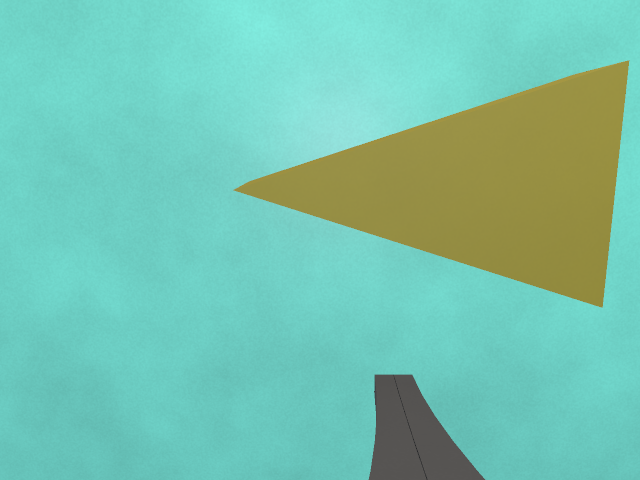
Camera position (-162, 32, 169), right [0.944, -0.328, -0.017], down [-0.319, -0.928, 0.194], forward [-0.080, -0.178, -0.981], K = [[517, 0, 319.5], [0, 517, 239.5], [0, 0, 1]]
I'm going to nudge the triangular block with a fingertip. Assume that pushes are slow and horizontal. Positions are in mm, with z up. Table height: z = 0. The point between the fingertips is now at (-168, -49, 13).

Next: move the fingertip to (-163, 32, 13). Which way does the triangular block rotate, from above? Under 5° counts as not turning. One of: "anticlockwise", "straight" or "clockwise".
clockwise

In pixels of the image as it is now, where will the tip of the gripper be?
(327, 138)

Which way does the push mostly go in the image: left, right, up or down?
up

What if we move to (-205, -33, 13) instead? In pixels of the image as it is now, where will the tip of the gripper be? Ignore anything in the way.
(270, 373)
